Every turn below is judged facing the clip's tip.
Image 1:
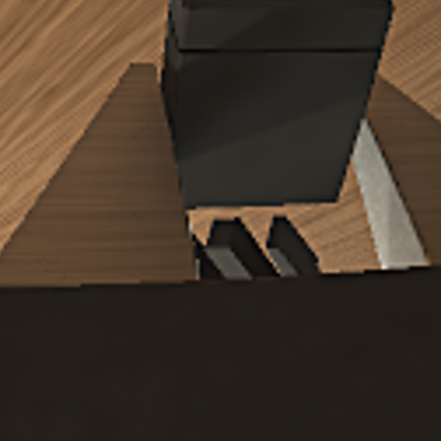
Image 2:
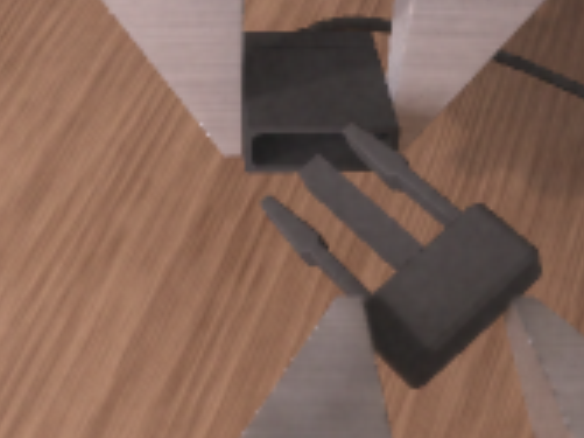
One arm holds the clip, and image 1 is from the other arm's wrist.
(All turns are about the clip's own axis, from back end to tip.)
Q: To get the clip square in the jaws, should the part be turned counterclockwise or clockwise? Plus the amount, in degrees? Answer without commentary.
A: 27.3° counterclockwise
